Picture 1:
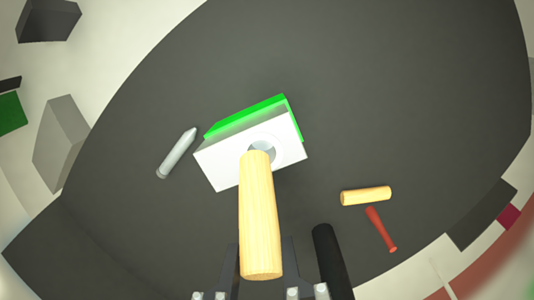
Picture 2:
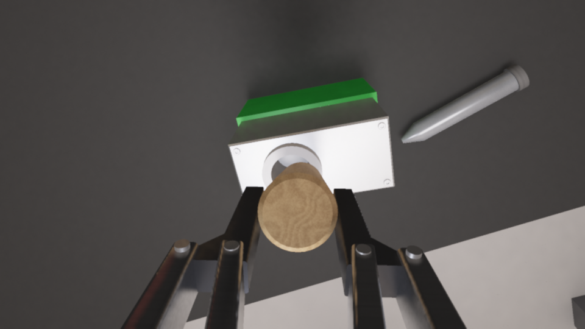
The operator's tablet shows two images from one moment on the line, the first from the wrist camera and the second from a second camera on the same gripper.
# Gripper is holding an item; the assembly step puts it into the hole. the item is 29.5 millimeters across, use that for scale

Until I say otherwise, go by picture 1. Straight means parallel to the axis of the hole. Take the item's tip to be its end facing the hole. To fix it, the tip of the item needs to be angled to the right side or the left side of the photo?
It needs to be angled to the right side.
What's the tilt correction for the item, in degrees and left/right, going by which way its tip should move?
7.6° right
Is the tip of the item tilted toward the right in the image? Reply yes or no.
no
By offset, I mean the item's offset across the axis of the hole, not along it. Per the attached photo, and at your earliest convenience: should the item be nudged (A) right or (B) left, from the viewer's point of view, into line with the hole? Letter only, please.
A
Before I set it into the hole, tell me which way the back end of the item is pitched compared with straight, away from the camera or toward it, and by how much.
Away from the camera by 19.8°
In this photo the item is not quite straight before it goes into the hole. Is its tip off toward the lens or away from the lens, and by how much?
Toward the lens, 19.8°
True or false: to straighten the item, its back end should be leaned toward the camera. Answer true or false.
true
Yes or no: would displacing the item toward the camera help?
Yes
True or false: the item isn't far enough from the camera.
False
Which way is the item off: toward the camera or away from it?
Away from the camera, 1.6 mm.
